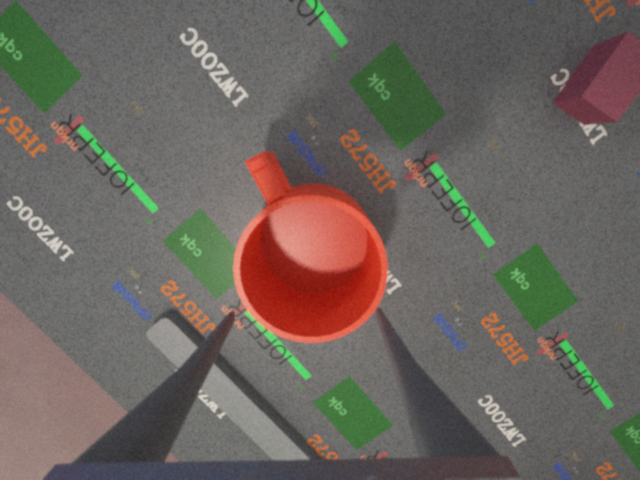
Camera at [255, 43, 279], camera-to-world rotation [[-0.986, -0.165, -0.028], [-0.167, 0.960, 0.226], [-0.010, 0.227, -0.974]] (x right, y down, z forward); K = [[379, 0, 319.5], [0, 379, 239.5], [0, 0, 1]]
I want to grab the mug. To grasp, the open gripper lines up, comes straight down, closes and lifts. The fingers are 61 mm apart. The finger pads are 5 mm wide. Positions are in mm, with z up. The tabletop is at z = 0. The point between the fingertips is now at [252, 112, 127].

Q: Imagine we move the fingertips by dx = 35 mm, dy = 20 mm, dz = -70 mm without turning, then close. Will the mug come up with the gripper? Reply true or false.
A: true
